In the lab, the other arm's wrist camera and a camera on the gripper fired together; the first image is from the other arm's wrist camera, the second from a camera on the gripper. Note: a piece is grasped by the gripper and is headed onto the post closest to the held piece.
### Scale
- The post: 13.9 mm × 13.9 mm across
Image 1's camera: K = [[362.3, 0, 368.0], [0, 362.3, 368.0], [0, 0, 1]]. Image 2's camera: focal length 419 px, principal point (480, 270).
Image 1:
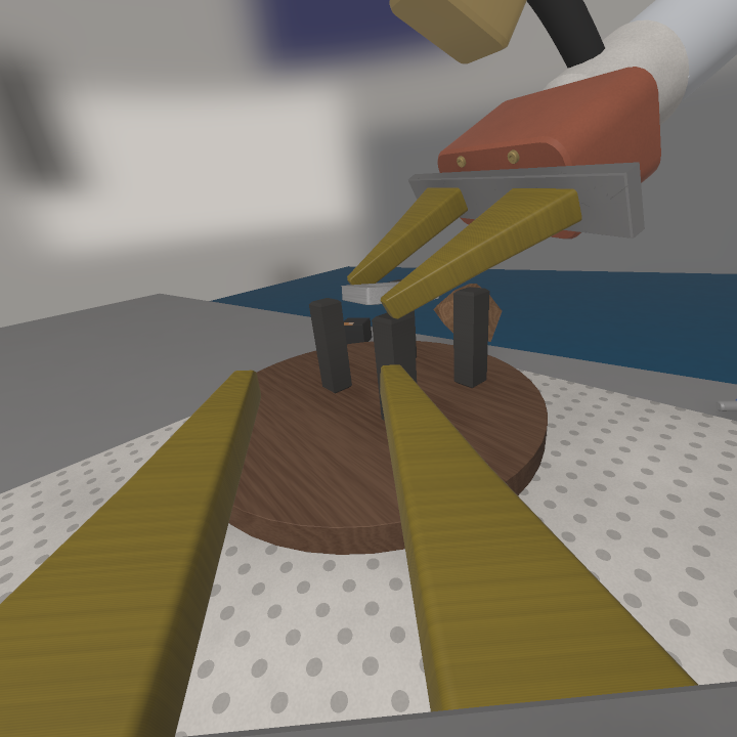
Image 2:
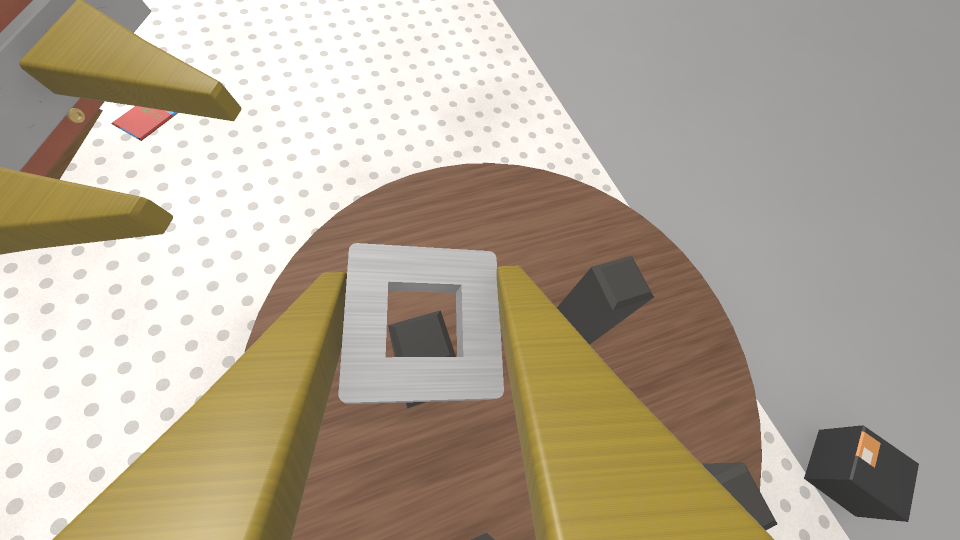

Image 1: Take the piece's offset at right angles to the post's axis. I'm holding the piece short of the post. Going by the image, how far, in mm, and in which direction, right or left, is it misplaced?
1.2 mm, left

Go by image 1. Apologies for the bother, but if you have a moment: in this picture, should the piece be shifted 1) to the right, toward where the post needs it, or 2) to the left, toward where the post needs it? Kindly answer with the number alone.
1

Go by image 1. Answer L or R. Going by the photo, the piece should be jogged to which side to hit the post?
R

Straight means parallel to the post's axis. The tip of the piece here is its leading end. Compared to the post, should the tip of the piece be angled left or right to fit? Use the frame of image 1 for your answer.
Right.

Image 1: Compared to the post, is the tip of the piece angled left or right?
Left.

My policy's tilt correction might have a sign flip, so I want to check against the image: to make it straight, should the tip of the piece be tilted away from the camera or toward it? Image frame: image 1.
The tip should be tilted away from the camera.

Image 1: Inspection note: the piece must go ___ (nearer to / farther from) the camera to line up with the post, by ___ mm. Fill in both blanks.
Farther from, 0.8 mm

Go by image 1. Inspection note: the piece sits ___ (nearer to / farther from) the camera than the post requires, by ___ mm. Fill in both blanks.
Nearer to, 0.8 mm

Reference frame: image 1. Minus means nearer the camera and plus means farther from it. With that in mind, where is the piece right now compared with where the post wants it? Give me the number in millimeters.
-0.8 mm
